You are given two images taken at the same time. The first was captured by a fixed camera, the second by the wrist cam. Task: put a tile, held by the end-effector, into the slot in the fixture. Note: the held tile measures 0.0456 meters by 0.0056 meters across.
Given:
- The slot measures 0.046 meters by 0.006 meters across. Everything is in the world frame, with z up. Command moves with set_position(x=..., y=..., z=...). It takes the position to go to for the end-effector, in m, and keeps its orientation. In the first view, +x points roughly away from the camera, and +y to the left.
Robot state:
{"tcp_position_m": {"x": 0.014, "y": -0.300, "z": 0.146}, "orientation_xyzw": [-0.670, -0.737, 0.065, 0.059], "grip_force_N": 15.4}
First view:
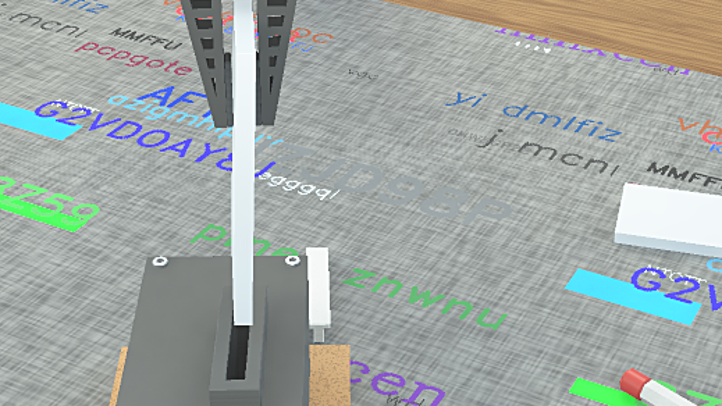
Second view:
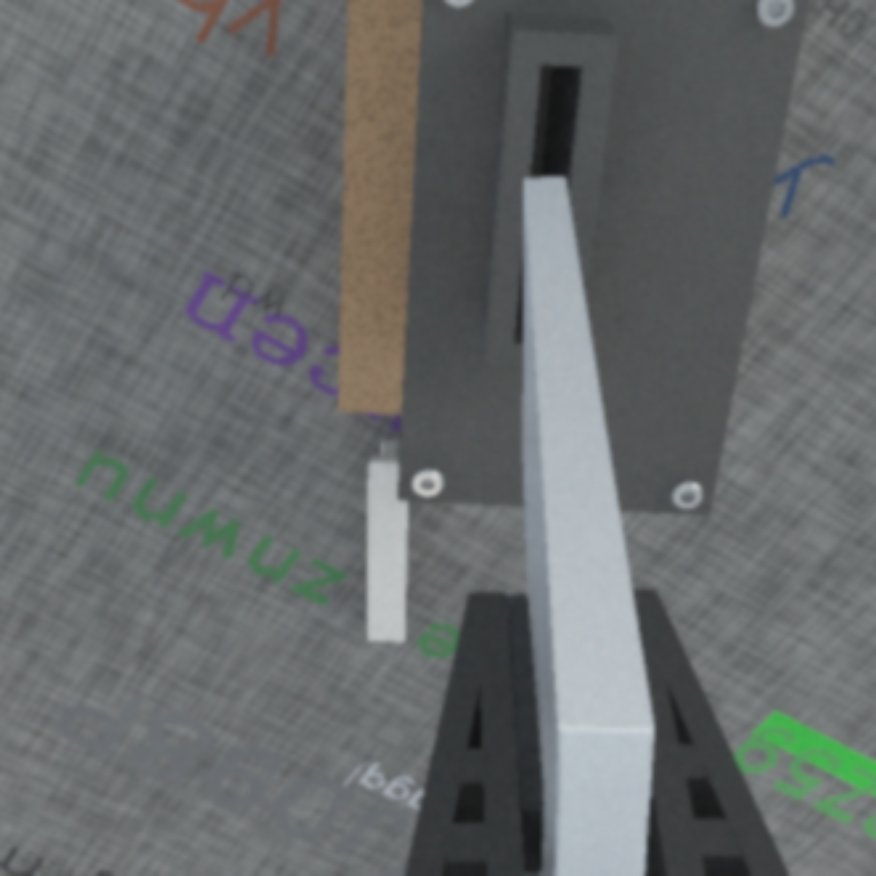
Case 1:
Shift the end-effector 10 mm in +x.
set_position(x=0.024, y=-0.300, z=0.146)
